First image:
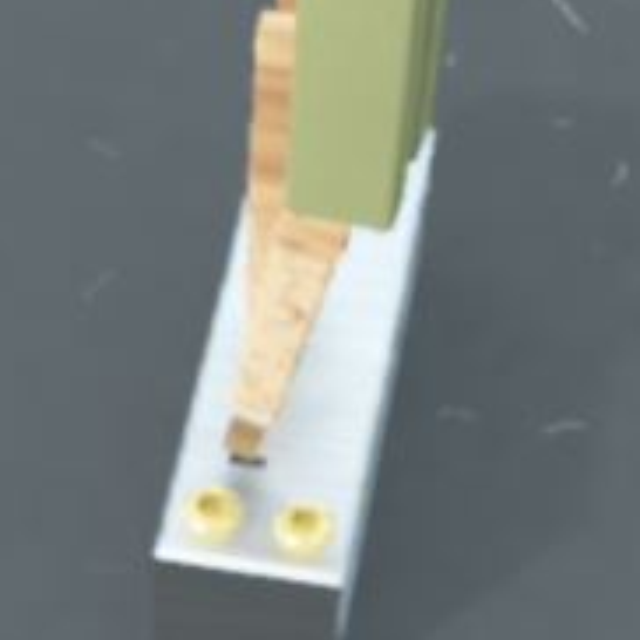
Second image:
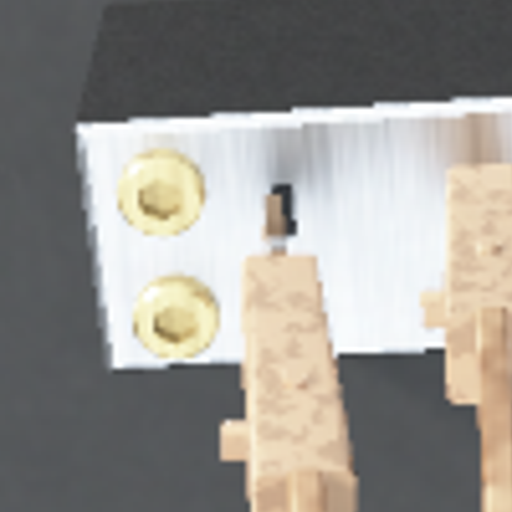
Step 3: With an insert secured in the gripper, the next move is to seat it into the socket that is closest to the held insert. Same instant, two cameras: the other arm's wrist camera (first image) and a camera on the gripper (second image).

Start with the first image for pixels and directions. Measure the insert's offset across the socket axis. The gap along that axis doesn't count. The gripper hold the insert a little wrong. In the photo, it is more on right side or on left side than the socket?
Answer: Left side

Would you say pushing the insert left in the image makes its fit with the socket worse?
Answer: Yes

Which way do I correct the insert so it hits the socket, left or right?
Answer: right

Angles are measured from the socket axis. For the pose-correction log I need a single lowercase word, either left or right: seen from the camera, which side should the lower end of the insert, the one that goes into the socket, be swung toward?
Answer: right

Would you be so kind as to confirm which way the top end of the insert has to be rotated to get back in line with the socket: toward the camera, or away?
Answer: Toward

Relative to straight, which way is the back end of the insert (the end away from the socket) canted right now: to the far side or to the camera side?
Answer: Far side

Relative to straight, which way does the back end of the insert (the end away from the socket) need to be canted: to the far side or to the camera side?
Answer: Camera side
